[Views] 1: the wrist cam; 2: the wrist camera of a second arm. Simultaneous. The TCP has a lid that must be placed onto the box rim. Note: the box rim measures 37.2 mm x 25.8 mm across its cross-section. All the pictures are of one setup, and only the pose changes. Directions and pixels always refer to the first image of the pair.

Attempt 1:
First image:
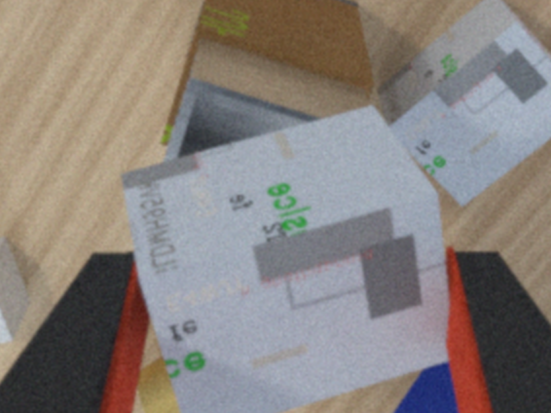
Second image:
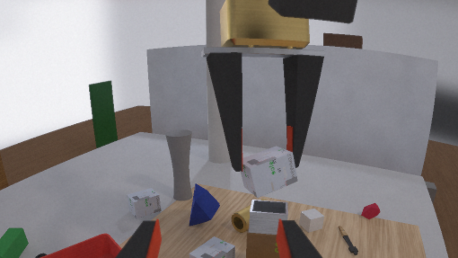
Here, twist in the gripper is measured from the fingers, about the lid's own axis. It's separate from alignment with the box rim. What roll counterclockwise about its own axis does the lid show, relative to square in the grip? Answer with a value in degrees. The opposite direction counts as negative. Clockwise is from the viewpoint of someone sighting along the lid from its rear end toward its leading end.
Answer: +9
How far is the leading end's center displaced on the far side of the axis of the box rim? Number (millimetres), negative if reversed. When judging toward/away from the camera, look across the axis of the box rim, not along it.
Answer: -2.7
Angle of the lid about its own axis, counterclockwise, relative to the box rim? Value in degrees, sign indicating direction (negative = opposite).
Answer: +29
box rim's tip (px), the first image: [262, 163]
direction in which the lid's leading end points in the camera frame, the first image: [-0.23, -0.45, 0.86]

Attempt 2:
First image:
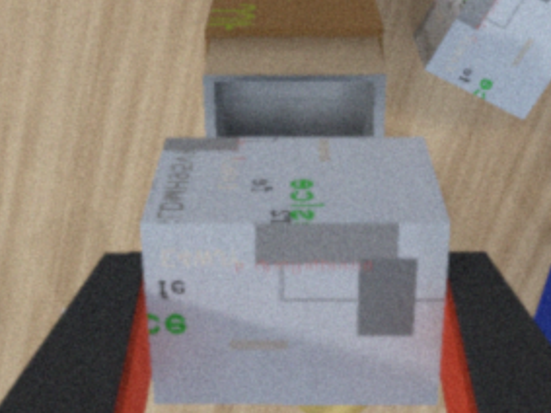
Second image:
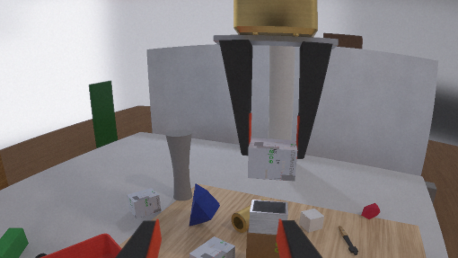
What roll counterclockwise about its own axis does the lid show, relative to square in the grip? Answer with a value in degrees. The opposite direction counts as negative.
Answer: 0
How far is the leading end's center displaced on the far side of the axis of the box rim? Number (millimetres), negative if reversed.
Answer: 0.0
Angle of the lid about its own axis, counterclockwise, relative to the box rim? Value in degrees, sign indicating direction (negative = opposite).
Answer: 0
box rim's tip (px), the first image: [294, 133]
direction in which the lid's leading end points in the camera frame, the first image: [0.01, -0.40, 0.92]
